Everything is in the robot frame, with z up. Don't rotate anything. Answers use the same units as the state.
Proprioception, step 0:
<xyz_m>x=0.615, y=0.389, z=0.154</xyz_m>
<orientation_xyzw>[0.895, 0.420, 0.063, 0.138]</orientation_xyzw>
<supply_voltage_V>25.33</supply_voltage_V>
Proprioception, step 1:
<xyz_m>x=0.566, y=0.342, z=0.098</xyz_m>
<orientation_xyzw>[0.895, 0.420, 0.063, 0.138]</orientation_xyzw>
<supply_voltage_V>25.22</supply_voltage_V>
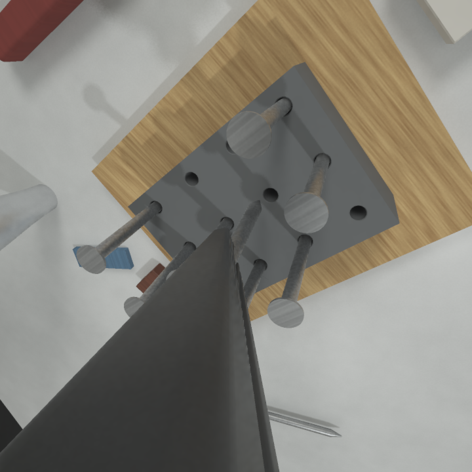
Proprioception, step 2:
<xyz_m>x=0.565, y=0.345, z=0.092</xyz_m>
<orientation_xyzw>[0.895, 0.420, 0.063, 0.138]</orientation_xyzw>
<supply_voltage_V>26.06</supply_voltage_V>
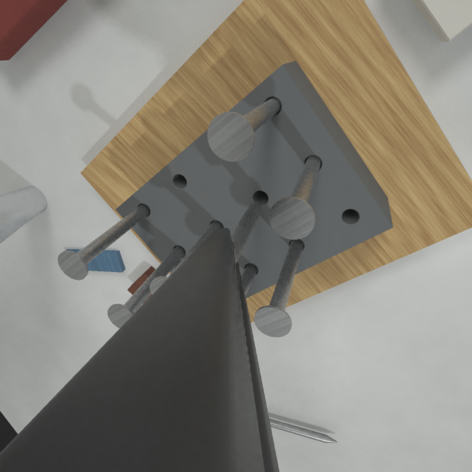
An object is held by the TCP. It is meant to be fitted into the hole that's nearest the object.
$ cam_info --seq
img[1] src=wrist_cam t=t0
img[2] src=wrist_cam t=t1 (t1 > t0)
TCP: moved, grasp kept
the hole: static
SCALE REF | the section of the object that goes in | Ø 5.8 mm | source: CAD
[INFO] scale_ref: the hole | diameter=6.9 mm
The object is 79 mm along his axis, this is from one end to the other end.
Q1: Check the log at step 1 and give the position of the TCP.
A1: x=0.566, y=0.342, z=0.098
